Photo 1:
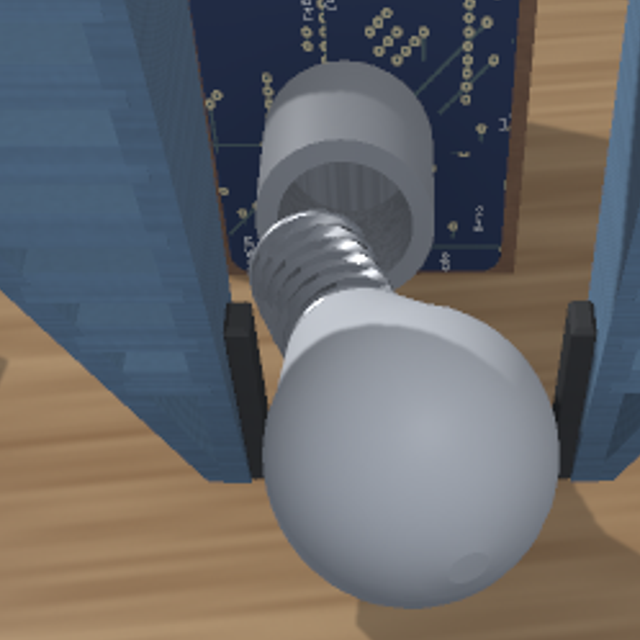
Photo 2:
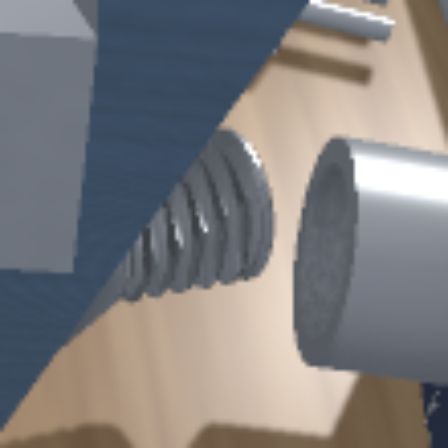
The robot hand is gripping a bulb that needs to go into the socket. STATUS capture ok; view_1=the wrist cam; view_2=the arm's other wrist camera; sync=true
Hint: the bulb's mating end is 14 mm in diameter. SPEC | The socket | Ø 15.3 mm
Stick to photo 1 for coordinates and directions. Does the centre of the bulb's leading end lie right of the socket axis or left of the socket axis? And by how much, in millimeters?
Left, 4.1 mm
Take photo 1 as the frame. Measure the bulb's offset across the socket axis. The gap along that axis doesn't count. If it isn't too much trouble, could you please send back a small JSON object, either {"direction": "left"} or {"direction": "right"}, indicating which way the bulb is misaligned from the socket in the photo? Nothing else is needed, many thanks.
{"direction": "left"}
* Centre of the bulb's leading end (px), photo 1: x=306, y=264
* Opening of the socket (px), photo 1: x=345, y=225
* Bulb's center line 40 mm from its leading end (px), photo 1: x=446, y=527
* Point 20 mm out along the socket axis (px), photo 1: x=340, y=346
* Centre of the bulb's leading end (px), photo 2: x=239, y=203
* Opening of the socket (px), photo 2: x=322, y=250
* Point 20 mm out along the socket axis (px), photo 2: x=93, y=220
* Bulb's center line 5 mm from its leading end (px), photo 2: x=187, y=211
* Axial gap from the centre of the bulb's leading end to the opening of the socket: 7.2 mm
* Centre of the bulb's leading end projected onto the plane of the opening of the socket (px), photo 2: x=319, y=215
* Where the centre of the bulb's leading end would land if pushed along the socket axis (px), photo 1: x=309, y=223
